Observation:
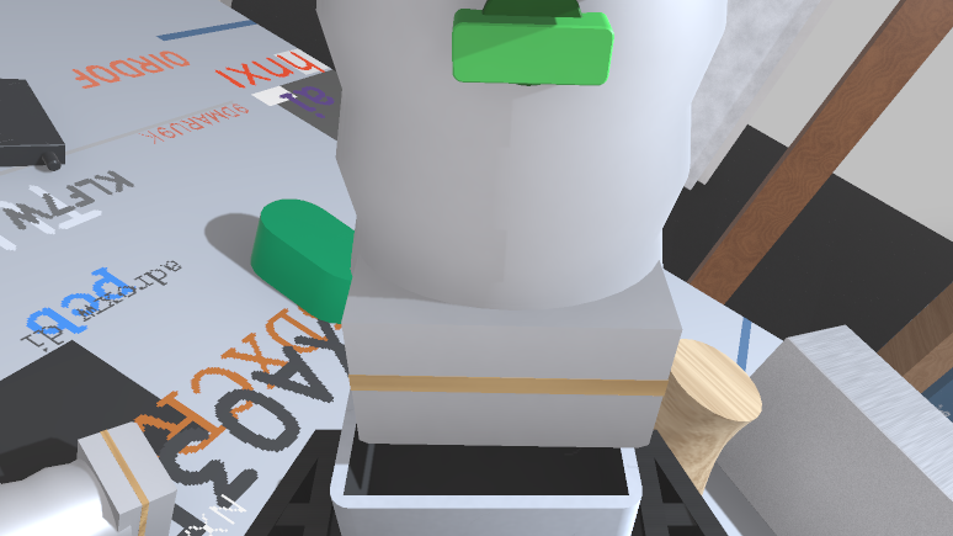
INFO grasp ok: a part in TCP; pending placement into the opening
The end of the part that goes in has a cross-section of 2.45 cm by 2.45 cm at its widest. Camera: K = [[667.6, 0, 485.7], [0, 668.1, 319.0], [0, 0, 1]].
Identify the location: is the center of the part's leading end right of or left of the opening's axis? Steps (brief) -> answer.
Tip at (501, 352), opening at (486, 388)
Gap along the axis ≈ 3.2 mm
Pushed straight in, it lands at (501, 374)
Its miss has a component of 14.7 px right
Scale that way ≈ 9.82 px/mm
Offset = 14.7 / 9.82 = 1.5 mm
So: Right
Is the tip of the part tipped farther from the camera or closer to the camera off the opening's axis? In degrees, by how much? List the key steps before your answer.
If it were straight, the part would be seen about 45° from end-on
It's seen about 46° from end-on
Its rear end leans 46 - 45 = 1° farther from the camera, so its tip points closer to the camera
So: 1° closer
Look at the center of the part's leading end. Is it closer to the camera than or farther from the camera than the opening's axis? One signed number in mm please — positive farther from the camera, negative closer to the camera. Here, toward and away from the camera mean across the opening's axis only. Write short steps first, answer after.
Tip at (501, 352), opening at (486, 388)
Gap along the axis ≈ 3.2 mm
Pushed straight in, it lands at (501, 374)
Its miss has a component of 13.8 px farther from the camera
Scale that way ≈ 7.28 px/mm
Offset = 13.8 / 7.28 = 1.9 mm
So: 1.9
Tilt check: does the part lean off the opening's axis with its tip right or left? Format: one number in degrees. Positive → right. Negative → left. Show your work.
Tip at (501, 352)
30 mm back along its center line: (519, 43)
If it were straight, that would be at (508, 46)
The difference has a component of 11.1 px right
At about 14.34 px/mm, that's 11.1 / 14.34 = 0.8 mm
Its rear end leans asin(0.8 / 30) = 2° that way, so its tip points left
So: -2
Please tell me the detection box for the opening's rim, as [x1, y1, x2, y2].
[343, 306, 629, 495]
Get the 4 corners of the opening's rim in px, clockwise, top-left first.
(377, 306), (594, 306), (629, 495), (343, 495)
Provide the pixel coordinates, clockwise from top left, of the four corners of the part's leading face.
(396, 278), (602, 283), (637, 447), (368, 443)
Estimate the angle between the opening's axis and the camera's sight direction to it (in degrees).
42
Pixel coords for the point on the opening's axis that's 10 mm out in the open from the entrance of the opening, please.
(486, 314)
